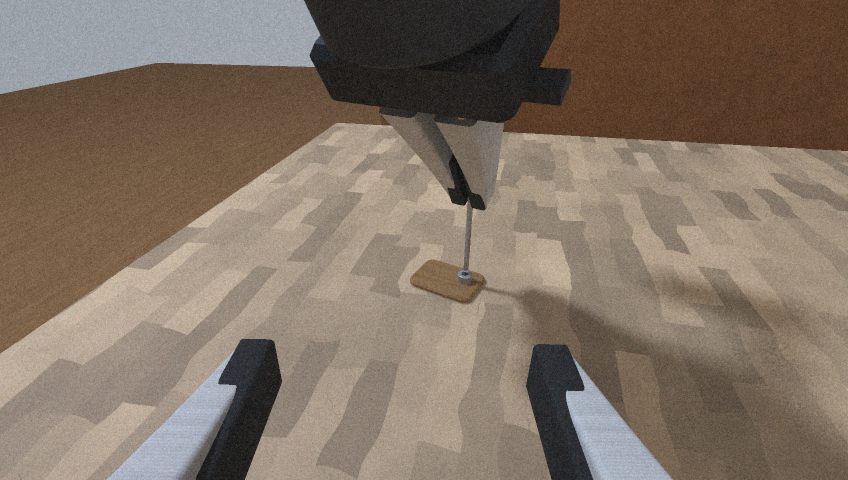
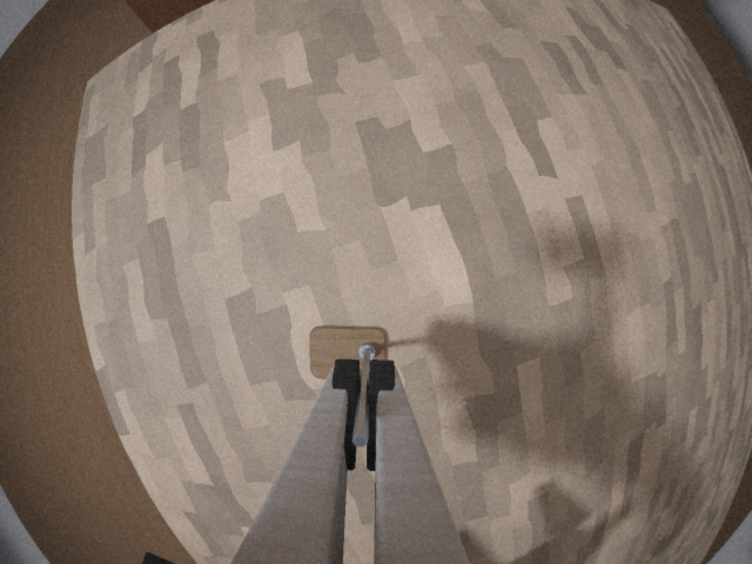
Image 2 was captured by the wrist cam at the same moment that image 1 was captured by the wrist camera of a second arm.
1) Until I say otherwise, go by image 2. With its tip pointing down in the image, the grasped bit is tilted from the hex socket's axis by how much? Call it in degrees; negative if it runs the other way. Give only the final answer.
0
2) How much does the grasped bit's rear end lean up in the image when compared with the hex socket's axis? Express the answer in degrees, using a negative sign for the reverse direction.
0
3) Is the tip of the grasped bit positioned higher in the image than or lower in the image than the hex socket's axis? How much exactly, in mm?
higher, 0.9 mm
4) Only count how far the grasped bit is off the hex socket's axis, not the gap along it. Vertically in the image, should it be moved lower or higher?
Lower
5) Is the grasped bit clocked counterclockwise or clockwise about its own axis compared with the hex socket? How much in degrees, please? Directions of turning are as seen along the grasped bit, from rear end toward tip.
Can't tell exactly from this view: somewhere between 19° clockwise and 23° counterclockwise. I'd look again from closer, or from another side.
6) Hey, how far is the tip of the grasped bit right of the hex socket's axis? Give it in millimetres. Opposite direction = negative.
0.0
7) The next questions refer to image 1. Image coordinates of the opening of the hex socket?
(465, 273)
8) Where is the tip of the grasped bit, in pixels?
(465, 269)
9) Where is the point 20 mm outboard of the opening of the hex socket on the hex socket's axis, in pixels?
(466, 243)
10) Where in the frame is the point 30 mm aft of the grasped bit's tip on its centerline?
(468, 223)
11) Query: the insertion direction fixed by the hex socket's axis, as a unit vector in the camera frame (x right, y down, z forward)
[0.01, 0.86, 0.51]
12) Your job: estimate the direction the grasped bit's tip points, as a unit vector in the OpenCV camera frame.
[0.00, 0.86, 0.52]
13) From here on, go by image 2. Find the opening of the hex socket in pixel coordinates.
(366, 352)
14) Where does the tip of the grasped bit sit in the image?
(366, 351)
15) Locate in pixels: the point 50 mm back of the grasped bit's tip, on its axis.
(363, 388)
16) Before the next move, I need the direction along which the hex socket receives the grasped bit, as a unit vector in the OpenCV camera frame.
[0.00, 0.01, 1.00]
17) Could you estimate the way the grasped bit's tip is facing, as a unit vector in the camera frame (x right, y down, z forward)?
[-0.01, 0.00, 1.00]
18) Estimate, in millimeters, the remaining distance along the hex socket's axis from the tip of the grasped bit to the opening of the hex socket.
2.2 mm
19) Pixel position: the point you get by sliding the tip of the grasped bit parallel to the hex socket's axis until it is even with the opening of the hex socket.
(366, 350)
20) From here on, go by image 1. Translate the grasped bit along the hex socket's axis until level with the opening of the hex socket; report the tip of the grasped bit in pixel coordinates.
(465, 272)
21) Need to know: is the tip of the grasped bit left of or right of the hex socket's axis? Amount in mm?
right, 0.3 mm
